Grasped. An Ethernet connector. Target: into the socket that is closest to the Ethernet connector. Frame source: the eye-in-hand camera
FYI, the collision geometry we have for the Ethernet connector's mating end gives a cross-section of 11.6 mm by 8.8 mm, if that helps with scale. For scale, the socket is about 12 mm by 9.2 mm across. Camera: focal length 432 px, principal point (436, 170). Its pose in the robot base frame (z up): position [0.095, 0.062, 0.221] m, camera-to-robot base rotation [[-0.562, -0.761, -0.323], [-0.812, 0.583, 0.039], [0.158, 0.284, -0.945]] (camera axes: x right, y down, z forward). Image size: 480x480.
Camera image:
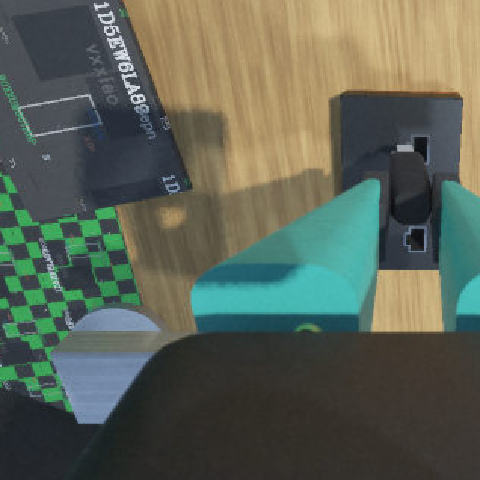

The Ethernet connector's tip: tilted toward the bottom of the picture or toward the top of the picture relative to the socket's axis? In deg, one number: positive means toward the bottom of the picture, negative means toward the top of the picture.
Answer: -4
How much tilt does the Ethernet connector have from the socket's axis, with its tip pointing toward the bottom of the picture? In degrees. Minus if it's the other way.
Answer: -4
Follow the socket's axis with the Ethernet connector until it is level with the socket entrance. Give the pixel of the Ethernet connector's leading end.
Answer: (405, 149)
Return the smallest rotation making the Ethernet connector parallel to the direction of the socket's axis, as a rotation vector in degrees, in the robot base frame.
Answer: [-1, 5, 0]
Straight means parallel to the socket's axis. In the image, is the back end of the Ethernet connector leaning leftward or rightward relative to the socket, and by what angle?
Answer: Rightward, 4°
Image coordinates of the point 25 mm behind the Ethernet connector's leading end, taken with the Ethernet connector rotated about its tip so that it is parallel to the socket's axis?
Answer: (402, 173)
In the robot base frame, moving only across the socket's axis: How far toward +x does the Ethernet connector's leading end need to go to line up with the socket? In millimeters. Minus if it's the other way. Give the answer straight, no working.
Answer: -4.1
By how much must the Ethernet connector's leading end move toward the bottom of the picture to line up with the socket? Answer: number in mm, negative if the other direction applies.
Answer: 0.1
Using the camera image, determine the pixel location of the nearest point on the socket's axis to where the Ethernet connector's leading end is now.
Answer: (420, 157)
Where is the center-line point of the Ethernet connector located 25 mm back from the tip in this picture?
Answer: (407, 177)
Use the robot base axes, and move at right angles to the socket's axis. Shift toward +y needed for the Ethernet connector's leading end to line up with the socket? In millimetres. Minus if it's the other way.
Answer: -5.7
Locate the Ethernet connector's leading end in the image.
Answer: (404, 157)
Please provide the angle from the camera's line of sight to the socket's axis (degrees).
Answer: 14
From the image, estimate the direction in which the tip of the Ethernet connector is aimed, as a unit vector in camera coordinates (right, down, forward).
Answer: [-0.12, -0.34, 0.93]
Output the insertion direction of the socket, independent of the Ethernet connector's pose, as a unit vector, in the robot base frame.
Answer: [-0.07, -0.09, -0.99]
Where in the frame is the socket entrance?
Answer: (419, 149)
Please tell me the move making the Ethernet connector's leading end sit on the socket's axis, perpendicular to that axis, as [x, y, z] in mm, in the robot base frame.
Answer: [-4.1, -5.7, 0.8]
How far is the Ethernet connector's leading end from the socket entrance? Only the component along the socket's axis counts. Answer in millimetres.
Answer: Unclear when looking along the axis: about 5 to 27 mm. A side view would help.
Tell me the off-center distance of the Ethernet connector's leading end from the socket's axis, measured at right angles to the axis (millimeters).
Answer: 7.1
